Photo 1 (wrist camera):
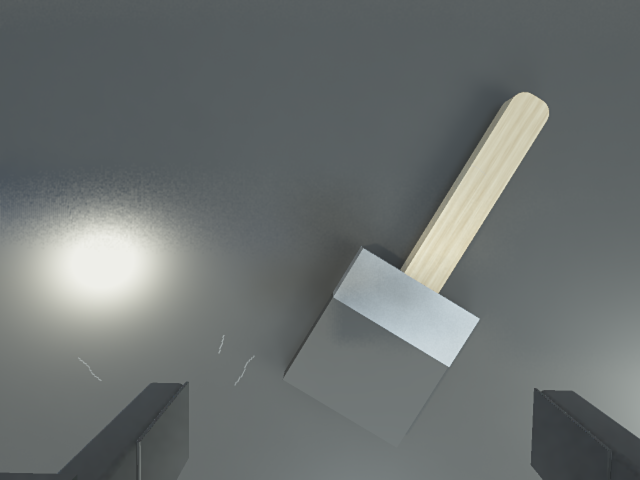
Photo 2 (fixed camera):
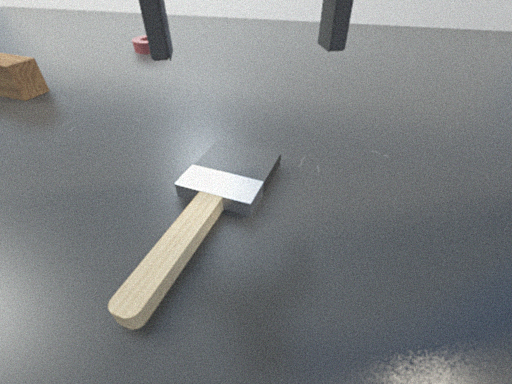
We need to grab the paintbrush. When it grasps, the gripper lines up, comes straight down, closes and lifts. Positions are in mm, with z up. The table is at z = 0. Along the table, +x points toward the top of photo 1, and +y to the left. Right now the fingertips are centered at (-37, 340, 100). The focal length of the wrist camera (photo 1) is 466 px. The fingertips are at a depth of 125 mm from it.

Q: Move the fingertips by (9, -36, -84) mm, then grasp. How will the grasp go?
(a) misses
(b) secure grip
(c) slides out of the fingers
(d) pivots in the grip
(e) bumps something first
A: a
